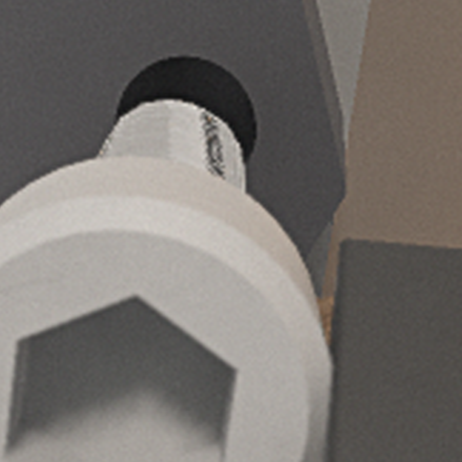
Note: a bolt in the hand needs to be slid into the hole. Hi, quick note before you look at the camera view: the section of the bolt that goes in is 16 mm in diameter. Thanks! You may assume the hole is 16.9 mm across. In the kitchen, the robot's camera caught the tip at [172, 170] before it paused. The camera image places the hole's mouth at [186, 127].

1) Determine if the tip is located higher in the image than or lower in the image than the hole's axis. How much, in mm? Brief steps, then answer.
Tip at [172, 170], hole at [186, 127]
Gap along the axis ≈ 15.1 mm
Pushed straight in, it lands at [185, 150]
Its miss has a component of 23.2 px toward the bottom of the picture
Scale that way ≈ 8.35 px/mm
Offset = 23.2 / 8.35 = 2.8 mm
Answer: Lower, 2.8 mm
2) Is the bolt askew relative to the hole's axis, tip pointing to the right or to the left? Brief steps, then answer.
Tip at [172, 170]
50 mm back along its center line: [150, 275]
If it were straight, that would be at [107, 269]
The difference has a component of 42.2 px to the right
At about 12.73 px/mm, that's 42.2 / 12.73 = 3.3 mm
Its rear end leans asin(3.3 / 50) = 4° that way, so its tip points to the left
Answer: Left
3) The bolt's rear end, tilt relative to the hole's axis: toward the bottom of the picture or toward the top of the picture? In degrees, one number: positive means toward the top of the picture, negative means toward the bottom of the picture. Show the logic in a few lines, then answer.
Tip at [172, 170]
50 mm back along its center line: [150, 275]
If it were straight, that would be at [107, 269]
The difference has a component of 6.3 px toward the bottom of the picture
At about 12.39 px/mm, that's 6.3 / 12.39 = 0.5 mm
Its rear end leans asin(0.5 / 50) = 1° that way, so its tip points toward the top of the picture
Answer: -1
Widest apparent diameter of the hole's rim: 143 px
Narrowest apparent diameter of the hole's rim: 138 px
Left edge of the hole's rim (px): [115, 127]
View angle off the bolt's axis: 10°
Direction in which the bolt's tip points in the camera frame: [-0.10, -0.29, 0.95]
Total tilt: 4°
